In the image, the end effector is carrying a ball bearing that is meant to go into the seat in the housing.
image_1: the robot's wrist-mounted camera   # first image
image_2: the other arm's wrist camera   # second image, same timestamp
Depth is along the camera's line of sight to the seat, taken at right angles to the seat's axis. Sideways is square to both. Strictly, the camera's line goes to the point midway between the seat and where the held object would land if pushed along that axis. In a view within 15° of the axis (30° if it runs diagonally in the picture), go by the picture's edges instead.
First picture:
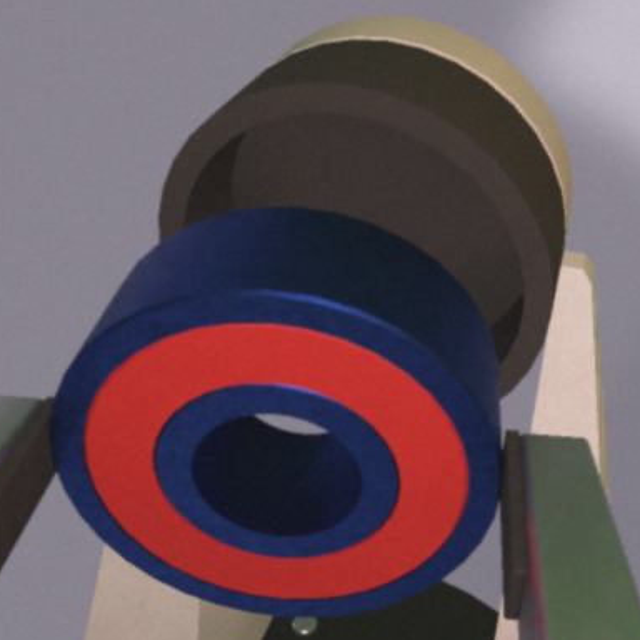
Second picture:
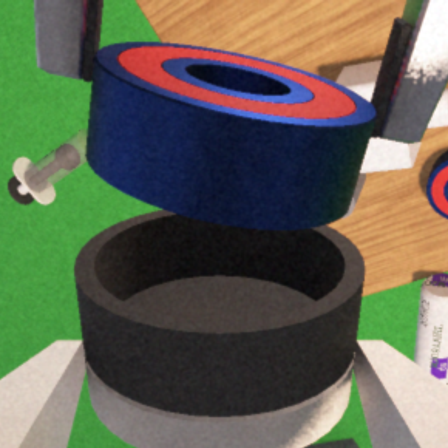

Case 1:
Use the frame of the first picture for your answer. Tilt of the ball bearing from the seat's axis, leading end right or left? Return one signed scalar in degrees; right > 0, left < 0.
-10
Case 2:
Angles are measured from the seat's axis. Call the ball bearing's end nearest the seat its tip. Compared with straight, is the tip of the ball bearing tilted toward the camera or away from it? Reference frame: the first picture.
The tip is tilted 5° away from the camera.
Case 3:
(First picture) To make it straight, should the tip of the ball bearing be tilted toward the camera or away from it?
The tip should be tilted 5° toward the camera.
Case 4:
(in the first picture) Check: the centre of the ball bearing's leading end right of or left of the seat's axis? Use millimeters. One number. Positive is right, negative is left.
+1
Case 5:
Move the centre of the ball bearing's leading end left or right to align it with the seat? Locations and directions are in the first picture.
left
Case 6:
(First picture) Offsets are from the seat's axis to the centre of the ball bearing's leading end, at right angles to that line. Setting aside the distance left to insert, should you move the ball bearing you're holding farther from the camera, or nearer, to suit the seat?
Nearer
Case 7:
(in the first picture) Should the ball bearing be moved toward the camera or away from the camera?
toward the camera
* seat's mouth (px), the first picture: (348, 279)
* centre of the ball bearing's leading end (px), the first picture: (303, 378)
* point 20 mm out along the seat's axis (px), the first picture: (279, 399)
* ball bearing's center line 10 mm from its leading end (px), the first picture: (283, 453)
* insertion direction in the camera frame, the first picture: [0.22, -0.52, 0.83]
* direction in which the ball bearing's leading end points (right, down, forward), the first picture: [0.03, -0.53, 0.85]
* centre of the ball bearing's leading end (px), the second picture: (220, 173)
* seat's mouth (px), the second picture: (219, 258)
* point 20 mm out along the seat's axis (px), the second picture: (219, 128)
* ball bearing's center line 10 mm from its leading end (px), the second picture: (234, 101)
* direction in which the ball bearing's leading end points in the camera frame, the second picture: [-0.19, 0.82, 0.55]
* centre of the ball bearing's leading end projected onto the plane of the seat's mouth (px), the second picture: (220, 264)
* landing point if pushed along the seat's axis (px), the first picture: (349, 296)
